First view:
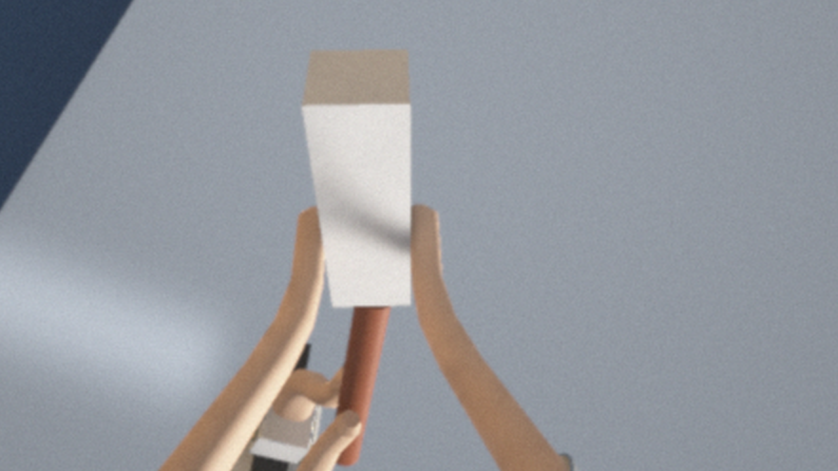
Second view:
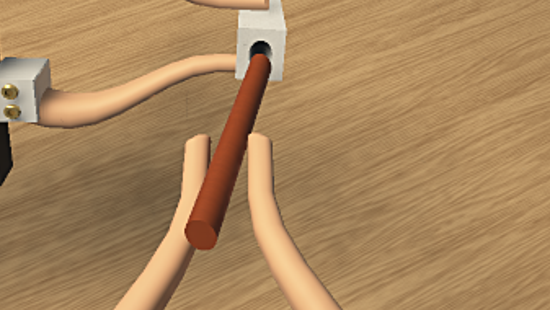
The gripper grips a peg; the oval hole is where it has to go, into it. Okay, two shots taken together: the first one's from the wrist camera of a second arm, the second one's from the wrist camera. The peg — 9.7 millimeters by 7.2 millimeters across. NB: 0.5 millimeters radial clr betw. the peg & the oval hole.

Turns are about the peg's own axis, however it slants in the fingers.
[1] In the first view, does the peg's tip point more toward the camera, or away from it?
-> toward
